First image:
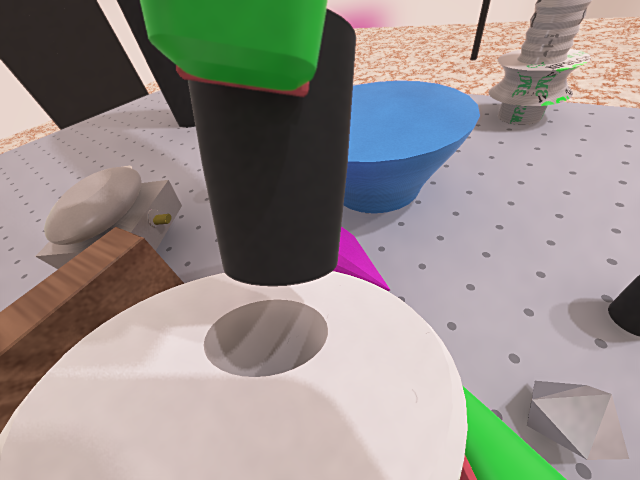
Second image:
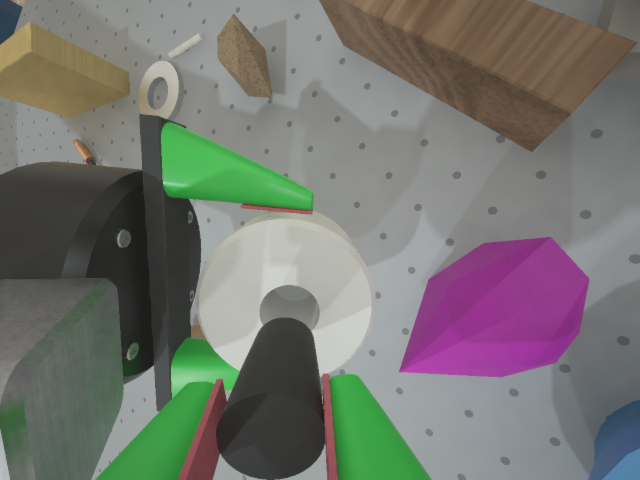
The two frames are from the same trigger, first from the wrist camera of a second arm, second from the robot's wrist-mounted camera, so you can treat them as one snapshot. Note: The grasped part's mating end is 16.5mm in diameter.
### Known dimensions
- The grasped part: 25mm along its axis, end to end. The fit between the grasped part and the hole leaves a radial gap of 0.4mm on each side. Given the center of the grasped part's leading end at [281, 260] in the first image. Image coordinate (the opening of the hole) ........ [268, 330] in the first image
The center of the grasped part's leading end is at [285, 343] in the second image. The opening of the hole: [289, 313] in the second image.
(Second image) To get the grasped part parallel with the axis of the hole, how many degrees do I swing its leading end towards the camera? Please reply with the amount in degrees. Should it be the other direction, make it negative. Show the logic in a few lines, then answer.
If it were straight, the grasped part would be seen about 35° from end-on
It's seen about 35° from end-on
Its rear end leans 35 - 35 = 0°
Answer: 0

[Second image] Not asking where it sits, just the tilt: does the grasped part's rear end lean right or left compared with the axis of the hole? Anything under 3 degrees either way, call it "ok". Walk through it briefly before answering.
Leading end at [285, 343]
20 mm back along its center line: [274, 413]
If it were straight, that would be at [274, 413]
The difference has a component of 0.0 px right
At about 5.69 px/mm, that's 0.0 / 5.69 = 0.0 mm
Its rear end leans asin(0.0 / 20) = 0° that way
Answer: ok

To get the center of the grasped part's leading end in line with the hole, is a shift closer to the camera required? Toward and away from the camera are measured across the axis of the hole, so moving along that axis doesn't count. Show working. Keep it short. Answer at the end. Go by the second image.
The second image: leading end at [285, 343], hole at [289, 313]
The first image: leading end at [281, 260], hole at [268, 330]
Let g be the gap along the axis, d the offset away from the second image's camera, and s the offset to the right in the second image
s ≈ 0.0 mm
In the second image it looks 7.4 mm out along the axis: 0.49 g + 0.87 d = 7.4
In the first image it looks 8.5 mm out along the axis: 0.82 g - 0.15 d + 0.56 s = 8.5
Solving: g = 10.8 mm, d = 2.4 mm
Answer: yes

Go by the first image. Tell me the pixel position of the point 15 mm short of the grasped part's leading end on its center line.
[276, 139]

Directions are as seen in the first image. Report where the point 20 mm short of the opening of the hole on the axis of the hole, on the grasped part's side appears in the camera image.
[258, 190]

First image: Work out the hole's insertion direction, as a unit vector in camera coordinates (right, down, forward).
[0.00, 0.95, 0.30]

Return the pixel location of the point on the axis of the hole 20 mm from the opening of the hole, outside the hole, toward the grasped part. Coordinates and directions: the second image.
[282, 360]

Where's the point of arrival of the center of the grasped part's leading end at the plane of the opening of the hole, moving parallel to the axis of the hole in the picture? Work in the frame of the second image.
[288, 320]

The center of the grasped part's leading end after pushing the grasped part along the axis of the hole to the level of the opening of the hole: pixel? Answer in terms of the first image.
[285, 330]
